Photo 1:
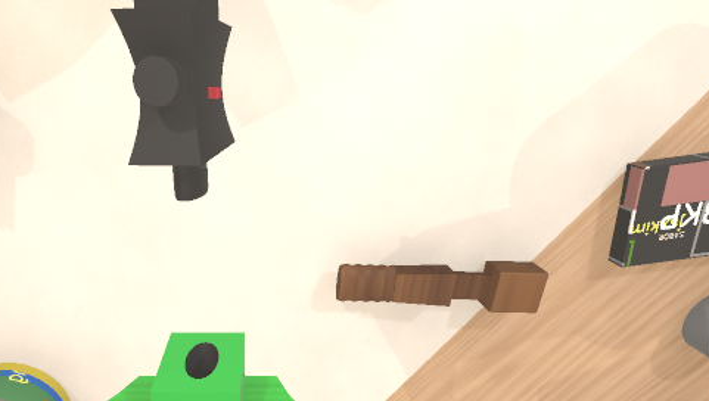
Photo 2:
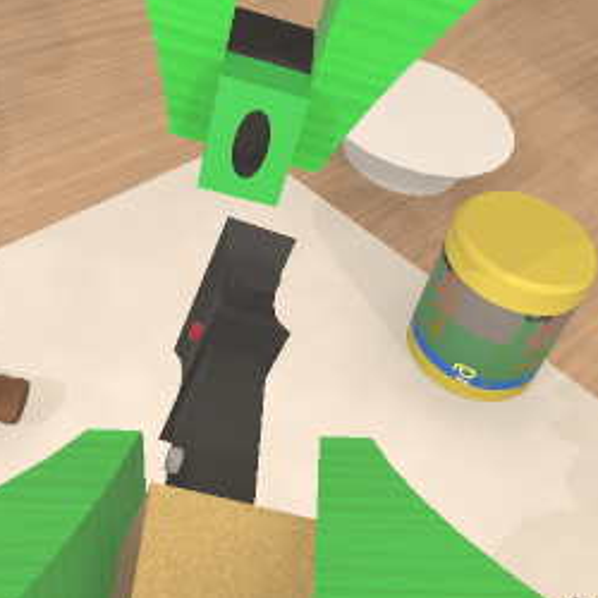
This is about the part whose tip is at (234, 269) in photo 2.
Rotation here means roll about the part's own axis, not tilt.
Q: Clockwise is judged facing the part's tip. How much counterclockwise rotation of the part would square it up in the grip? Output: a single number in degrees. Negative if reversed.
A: -21

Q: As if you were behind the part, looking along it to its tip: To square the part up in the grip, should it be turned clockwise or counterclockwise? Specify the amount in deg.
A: counterclockwise, 21°

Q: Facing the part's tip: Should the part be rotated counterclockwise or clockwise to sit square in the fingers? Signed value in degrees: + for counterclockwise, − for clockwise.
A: -21

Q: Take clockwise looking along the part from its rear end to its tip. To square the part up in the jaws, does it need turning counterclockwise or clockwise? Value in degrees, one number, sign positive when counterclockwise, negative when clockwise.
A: +21
